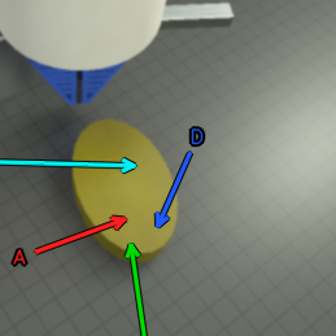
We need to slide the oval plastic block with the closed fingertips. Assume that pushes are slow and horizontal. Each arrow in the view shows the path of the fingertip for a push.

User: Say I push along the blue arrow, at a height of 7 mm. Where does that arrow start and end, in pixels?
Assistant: From (189, 153) to (158, 225)

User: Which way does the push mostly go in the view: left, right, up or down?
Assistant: down

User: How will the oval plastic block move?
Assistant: It slides, and turns clockwise by about 35° (seen from above).
